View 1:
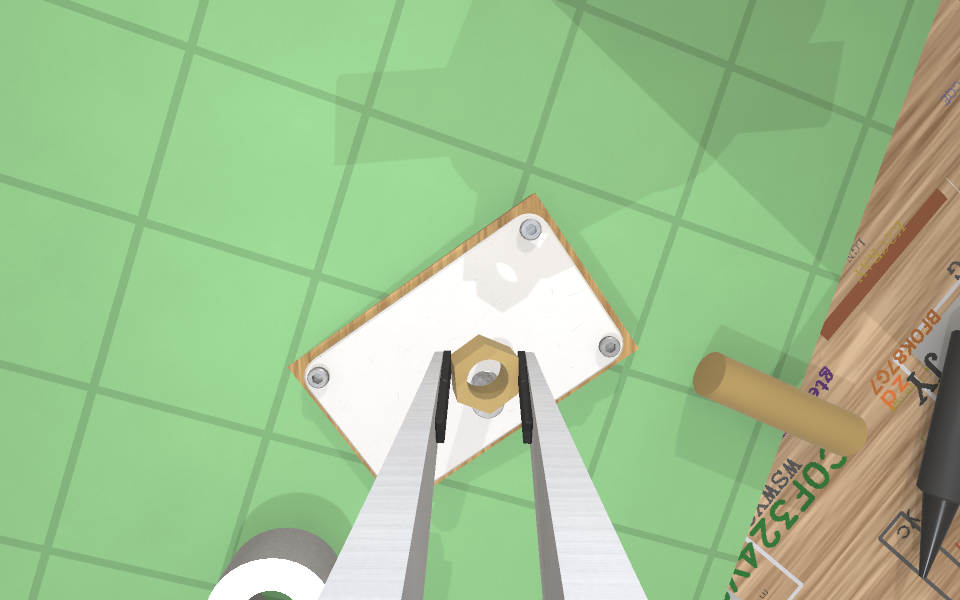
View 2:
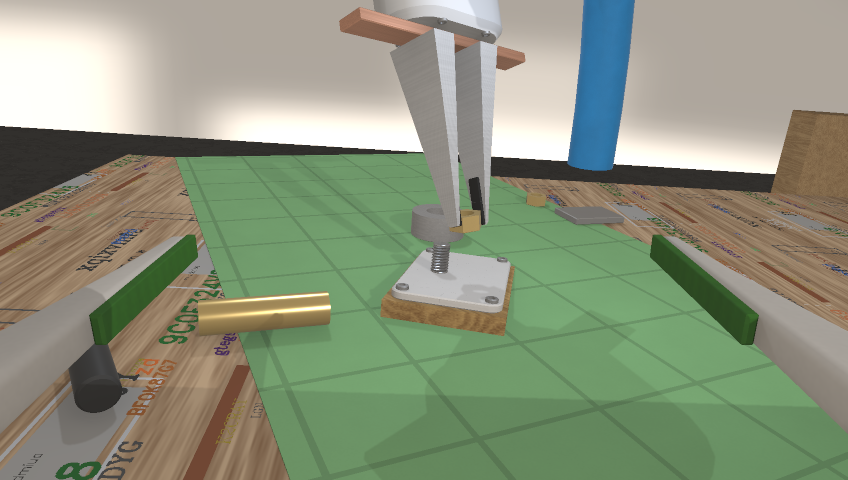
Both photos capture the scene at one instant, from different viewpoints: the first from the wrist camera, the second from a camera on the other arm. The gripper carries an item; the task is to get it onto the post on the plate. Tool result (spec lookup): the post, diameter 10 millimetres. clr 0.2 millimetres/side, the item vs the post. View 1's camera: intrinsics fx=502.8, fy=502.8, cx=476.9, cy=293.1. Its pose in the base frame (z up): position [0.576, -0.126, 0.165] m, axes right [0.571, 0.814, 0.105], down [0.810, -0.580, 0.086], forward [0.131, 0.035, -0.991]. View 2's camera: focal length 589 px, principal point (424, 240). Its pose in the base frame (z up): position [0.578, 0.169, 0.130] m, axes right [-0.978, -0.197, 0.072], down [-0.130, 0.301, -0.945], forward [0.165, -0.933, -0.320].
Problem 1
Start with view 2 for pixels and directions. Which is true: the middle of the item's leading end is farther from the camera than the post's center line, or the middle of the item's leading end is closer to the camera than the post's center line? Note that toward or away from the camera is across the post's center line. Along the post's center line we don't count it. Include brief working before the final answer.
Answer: View 2: leading end at (465, 228), post at (441, 243)
View 1: leading end at (481, 367), post at (488, 402)
Let g be the gap along the axis, d the offset away from view 2's camera, and s the offset to the right in view 2
s ≈ 12.0 mm
In view 2 it looks 9.2 mm out along the axis: 0.97 g + 0.23 d = 9.2
In view 1 it looks -0.6 mm across the axis (right is positive): -0.83 d - 0.56 s = -0.6
Solving: g = 11.2 mm, d = -7.4 mm
Final answer: Closer
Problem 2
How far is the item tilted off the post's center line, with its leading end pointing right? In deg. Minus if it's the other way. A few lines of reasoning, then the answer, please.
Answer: Leading end at (465, 228)
10 mm back along its center line: (464, 210)
If it were straight, that would be at (467, 210)
The difference has a component of 3.2 px left
At about 1.89 px/mm, that's 3.2 / 1.89 = 1.7 mm
Its tail end leans asin(1.7 / 10) = 10° that way, so its leading end points right
Final answer: 10
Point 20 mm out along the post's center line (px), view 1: (491, 431)
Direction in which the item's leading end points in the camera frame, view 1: [-0.19, -0.21, 0.96]
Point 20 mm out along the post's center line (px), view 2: (445, 208)
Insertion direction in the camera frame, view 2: [-0.09, 0.97, 0.23]
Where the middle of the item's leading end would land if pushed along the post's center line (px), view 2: (463, 249)
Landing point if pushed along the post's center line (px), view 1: (479, 356)
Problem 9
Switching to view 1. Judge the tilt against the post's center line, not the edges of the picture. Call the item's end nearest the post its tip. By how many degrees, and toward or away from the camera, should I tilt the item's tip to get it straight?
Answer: 6 degrees, away from the camera.
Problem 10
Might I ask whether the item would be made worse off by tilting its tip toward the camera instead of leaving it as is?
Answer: Yes
